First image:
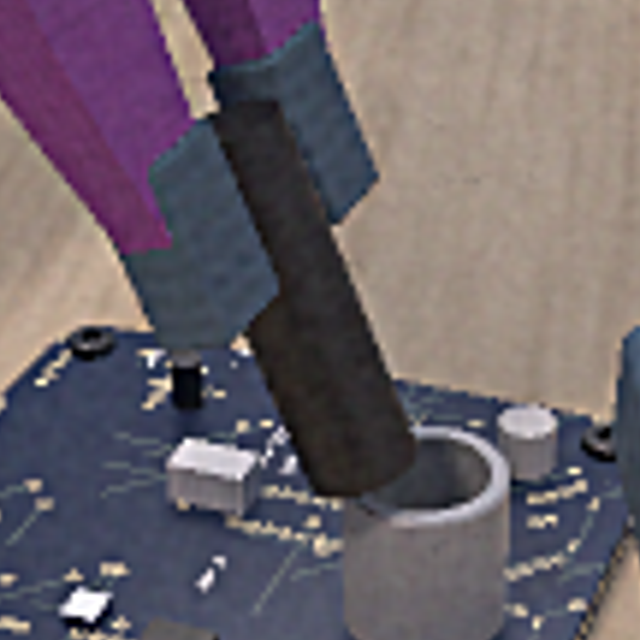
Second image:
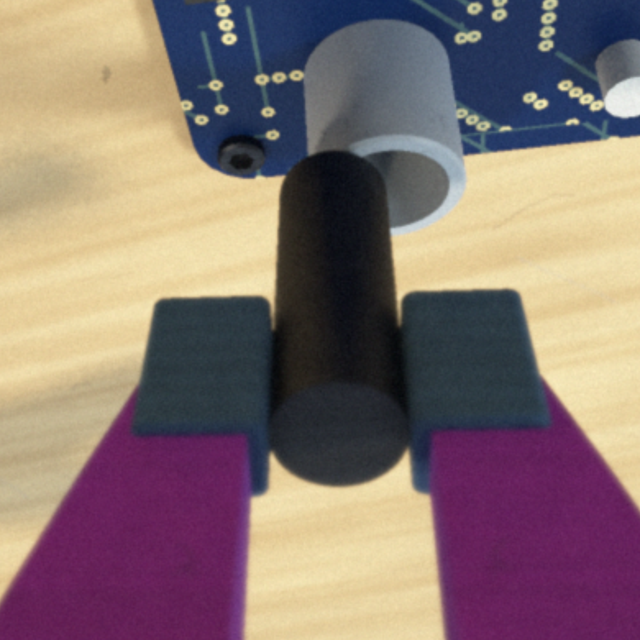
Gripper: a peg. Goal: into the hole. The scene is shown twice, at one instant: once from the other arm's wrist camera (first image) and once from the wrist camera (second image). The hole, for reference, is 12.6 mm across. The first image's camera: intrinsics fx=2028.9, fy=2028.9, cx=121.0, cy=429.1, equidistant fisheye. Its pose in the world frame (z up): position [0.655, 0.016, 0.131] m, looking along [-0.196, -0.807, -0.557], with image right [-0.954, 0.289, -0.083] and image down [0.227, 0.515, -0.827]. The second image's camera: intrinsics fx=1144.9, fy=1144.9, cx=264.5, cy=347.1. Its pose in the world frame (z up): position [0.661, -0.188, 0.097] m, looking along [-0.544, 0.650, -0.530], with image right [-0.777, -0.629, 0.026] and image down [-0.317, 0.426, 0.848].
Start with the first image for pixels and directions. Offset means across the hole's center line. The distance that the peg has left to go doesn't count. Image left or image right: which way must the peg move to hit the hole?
Image right

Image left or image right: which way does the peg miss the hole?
Image left

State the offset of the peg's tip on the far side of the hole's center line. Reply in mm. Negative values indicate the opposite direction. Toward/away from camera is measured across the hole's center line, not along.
-4

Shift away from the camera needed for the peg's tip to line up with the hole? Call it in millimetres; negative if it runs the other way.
4

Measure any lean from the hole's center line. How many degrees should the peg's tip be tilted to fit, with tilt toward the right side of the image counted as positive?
-19°

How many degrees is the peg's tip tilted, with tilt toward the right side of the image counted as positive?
19°

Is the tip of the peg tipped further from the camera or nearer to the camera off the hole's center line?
Nearer

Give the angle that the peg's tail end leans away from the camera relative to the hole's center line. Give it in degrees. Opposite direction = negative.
7

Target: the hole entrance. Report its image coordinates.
[425, 472]

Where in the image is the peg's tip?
[364, 466]

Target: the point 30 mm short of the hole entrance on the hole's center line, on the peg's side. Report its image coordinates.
[424, 186]

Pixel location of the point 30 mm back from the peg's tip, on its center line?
[243, 177]

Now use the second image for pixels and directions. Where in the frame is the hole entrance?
[388, 191]

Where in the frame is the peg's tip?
[333, 198]

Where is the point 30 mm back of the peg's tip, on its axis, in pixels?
[337, 394]

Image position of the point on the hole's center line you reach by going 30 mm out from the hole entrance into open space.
[416, 451]

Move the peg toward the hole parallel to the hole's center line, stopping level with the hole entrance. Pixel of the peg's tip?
[331, 171]

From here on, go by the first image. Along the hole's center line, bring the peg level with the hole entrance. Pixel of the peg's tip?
[364, 496]

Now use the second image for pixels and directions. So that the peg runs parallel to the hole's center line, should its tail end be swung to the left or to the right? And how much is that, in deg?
Right, 1°
